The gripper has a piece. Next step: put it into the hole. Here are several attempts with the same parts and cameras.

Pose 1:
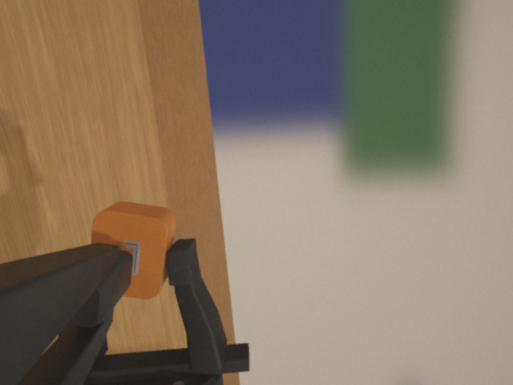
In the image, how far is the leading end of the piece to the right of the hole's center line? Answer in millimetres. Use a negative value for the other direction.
0.0

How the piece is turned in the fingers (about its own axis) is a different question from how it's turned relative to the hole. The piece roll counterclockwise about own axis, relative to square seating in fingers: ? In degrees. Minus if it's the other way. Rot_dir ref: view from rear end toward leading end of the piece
0

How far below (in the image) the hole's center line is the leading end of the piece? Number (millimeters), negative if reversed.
0.0
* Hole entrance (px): [130, 257]

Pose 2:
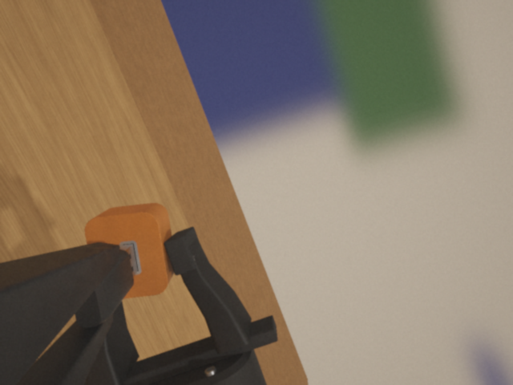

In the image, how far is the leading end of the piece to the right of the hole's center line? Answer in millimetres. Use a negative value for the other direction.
-0.1

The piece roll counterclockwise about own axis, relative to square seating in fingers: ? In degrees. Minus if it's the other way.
15

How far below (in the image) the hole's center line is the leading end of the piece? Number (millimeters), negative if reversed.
0.0
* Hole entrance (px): [130, 258]

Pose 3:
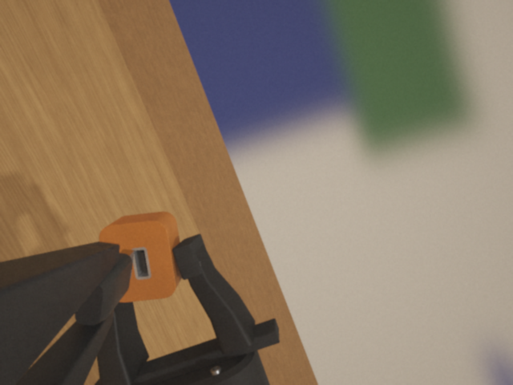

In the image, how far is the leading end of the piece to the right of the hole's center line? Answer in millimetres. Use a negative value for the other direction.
-2.2

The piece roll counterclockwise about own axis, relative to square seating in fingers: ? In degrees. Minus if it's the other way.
0

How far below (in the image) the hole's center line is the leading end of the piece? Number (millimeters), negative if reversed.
-3.8
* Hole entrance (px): [141, 263]
